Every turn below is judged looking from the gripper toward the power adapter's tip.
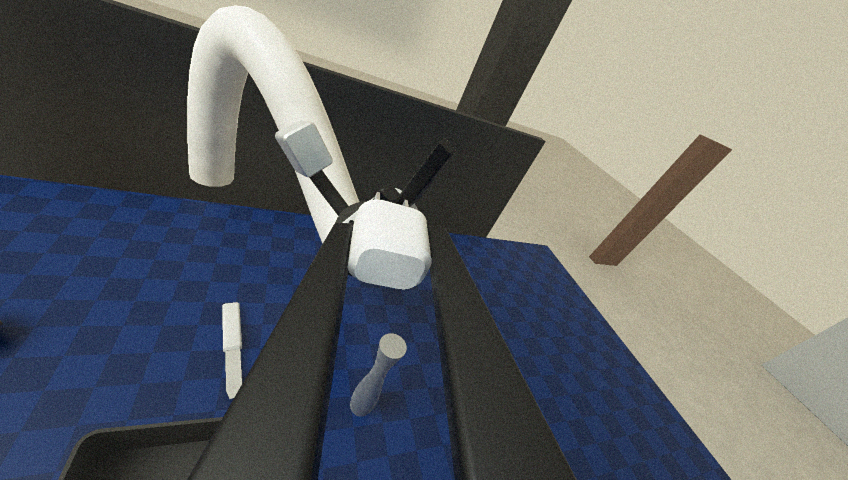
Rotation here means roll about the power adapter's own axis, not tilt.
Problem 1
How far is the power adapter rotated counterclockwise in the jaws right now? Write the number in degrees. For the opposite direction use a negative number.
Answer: -16.6

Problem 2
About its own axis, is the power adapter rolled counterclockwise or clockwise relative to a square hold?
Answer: clockwise
